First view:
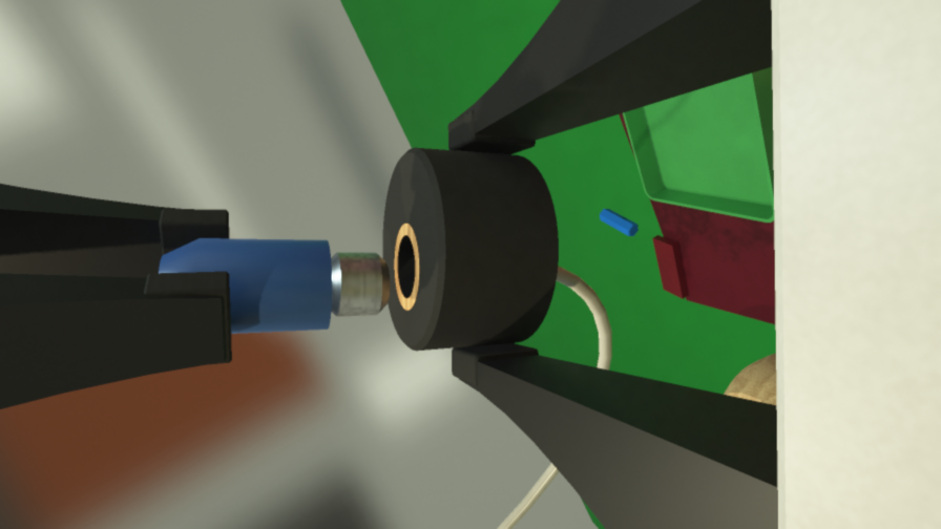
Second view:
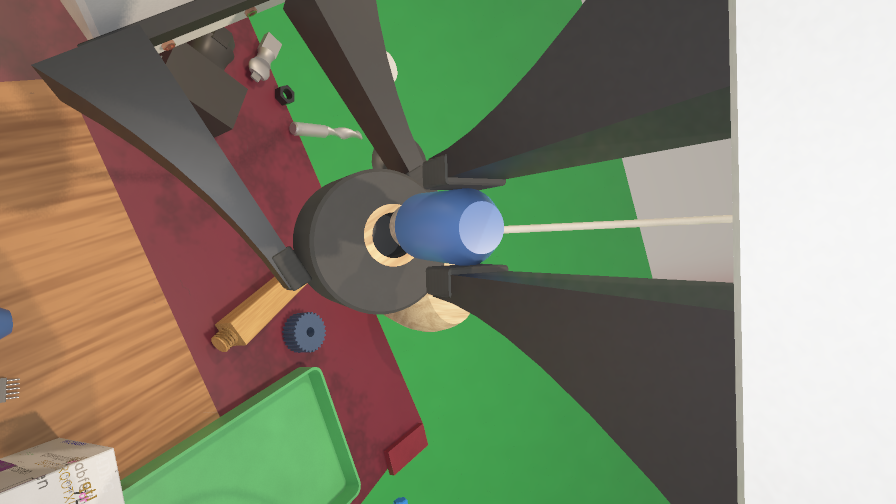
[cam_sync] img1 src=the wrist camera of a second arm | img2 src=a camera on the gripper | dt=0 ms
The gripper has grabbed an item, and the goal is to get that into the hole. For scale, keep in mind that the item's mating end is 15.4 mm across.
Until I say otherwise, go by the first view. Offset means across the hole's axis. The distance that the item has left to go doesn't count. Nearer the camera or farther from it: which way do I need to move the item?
Farther from it.

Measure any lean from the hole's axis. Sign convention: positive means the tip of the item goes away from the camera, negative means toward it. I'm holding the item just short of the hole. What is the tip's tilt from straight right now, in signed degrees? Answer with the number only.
-2

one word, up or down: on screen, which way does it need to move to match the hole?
up
